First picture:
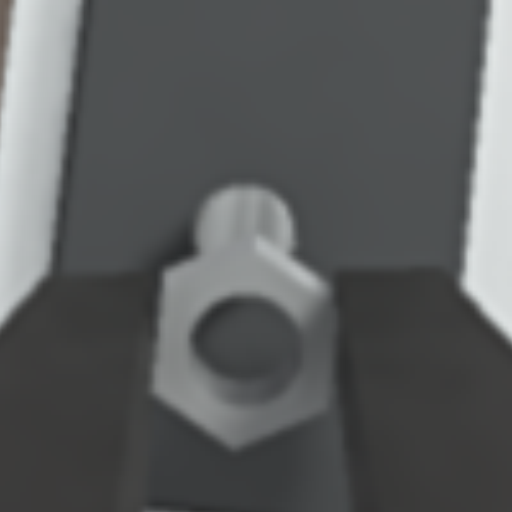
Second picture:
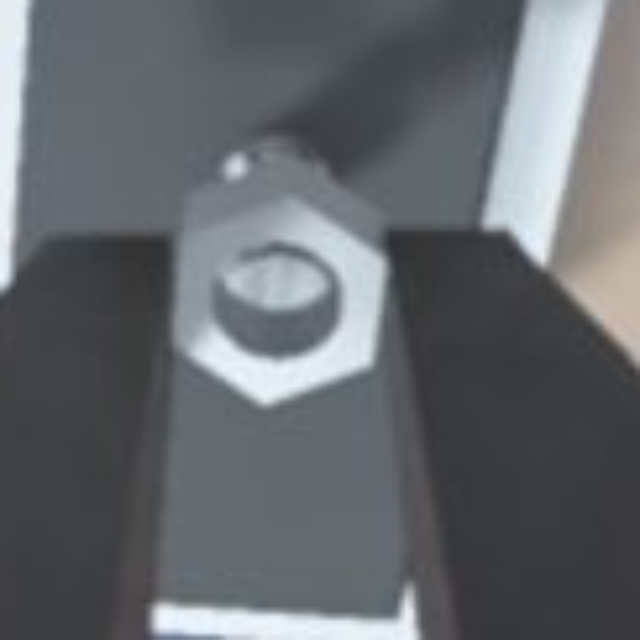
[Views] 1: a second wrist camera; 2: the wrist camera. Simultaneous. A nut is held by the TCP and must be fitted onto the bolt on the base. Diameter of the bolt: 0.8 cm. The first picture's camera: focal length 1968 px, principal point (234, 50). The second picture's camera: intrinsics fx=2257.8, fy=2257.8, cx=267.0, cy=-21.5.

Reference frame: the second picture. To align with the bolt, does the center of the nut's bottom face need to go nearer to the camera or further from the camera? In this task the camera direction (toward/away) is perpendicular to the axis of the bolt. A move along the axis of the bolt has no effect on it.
further
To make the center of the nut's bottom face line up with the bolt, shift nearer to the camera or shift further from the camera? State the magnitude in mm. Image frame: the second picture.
further, 6.9 mm
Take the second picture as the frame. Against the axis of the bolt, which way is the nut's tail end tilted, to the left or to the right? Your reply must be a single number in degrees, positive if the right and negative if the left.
-1
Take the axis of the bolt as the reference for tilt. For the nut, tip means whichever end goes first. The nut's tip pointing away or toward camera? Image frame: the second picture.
away
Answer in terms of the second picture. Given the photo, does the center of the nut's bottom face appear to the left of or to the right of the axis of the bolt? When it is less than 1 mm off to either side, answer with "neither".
neither
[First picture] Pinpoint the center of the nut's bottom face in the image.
(243, 327)
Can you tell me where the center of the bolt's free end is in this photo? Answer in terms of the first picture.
(244, 236)
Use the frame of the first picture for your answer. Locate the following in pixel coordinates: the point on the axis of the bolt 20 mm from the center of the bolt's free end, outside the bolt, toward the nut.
(244, 234)
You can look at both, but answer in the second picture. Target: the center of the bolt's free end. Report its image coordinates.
(277, 296)
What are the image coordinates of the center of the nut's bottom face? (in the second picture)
(278, 252)
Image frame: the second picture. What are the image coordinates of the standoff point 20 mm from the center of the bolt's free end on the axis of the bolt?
(280, 510)
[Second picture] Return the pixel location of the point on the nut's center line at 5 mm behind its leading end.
(278, 288)
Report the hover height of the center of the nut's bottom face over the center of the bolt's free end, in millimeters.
3.7 mm
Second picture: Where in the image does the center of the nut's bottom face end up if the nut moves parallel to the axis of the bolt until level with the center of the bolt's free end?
(278, 217)
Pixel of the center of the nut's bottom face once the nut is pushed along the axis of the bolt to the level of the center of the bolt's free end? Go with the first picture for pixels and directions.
(243, 325)
